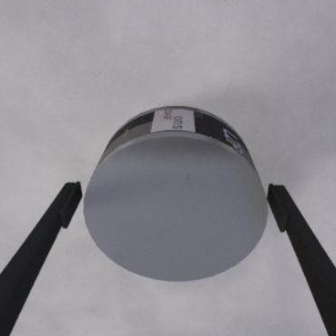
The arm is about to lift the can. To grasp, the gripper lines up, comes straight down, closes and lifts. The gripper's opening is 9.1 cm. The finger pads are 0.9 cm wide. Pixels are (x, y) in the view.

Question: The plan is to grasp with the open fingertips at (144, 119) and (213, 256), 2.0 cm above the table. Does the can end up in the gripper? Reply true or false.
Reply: true
